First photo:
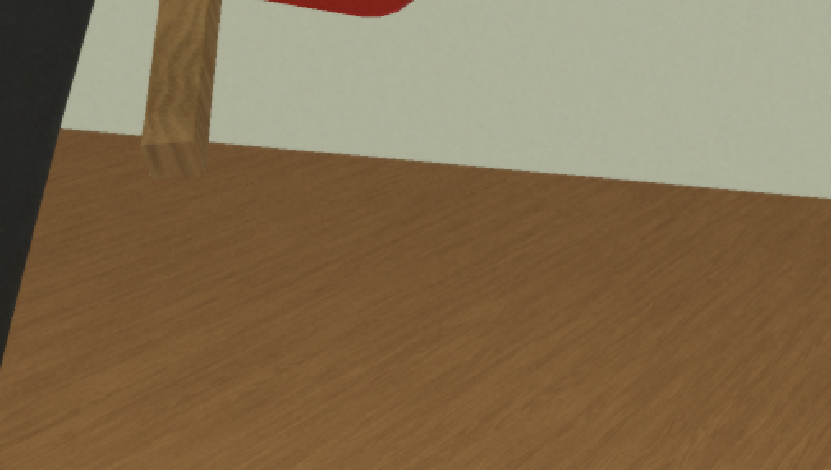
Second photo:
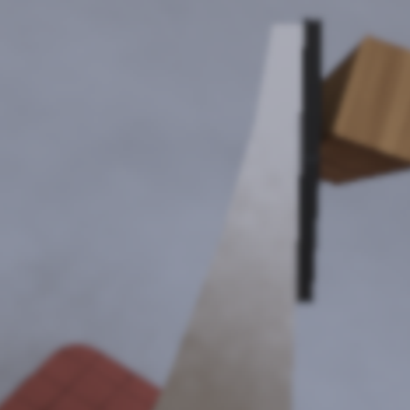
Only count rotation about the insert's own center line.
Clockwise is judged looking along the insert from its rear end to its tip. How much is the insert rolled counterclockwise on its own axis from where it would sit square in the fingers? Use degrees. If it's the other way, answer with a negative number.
-16
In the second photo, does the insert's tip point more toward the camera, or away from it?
Away
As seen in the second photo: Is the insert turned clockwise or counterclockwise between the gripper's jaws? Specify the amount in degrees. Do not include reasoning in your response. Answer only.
16 degrees clockwise
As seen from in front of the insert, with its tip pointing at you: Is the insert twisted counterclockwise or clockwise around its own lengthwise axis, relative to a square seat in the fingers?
Counterclockwise
